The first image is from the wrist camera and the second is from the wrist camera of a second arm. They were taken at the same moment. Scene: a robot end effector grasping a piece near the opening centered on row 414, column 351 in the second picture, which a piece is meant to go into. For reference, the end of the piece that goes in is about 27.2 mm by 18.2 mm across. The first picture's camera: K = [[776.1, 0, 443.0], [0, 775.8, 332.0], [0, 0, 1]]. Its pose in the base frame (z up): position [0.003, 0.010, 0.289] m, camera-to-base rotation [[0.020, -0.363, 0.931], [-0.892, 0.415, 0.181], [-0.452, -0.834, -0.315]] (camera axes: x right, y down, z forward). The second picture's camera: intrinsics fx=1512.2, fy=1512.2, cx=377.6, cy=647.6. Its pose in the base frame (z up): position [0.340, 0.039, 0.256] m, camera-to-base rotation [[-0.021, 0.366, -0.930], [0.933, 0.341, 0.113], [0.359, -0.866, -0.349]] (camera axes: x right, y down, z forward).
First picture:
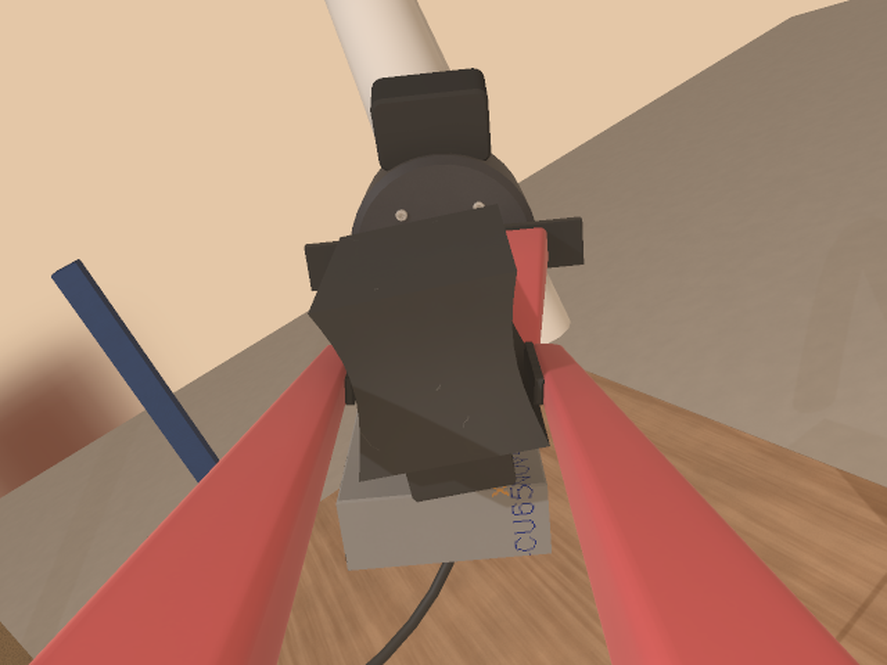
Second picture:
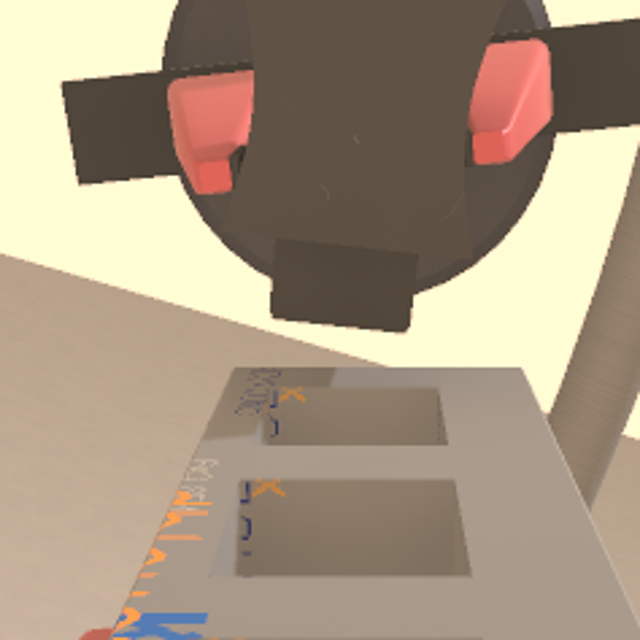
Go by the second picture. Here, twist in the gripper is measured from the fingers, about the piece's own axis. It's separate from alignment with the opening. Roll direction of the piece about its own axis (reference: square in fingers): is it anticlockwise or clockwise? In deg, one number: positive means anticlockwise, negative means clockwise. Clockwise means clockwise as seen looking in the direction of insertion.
0
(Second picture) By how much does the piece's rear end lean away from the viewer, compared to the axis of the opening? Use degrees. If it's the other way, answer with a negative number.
+2
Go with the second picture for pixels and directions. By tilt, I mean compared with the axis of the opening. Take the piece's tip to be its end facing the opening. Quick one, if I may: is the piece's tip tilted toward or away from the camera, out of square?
Toward
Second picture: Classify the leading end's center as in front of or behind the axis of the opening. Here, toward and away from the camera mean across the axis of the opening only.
behind
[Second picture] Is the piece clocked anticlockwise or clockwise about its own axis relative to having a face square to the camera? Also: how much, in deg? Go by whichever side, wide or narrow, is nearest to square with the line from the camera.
0°
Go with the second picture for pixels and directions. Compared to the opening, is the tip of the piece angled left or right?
Left.
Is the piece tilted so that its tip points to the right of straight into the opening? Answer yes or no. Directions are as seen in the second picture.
no
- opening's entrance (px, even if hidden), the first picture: (455, 418)
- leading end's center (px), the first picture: (463, 453)
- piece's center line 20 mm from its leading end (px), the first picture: (441, 359)
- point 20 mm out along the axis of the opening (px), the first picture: (446, 336)
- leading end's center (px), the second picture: (341, 313)
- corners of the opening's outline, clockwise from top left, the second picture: (269, 387), (438, 387), (448, 445), (250, 445)
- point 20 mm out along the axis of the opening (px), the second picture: (350, 243)
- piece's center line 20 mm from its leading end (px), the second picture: (356, 160)
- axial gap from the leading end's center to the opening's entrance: 7.4 mm
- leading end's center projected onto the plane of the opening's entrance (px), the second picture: (341, 368)
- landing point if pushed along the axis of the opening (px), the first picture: (467, 487)
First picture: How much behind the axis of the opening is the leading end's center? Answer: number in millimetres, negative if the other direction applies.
-28.9
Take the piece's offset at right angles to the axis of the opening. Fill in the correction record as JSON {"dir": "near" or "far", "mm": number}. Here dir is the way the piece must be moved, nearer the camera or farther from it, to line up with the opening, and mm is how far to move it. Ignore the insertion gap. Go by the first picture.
{"dir": "far", "mm": 28.9}
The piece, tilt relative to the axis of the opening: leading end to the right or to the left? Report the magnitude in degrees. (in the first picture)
6° right
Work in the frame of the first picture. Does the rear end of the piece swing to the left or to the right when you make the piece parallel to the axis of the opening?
right
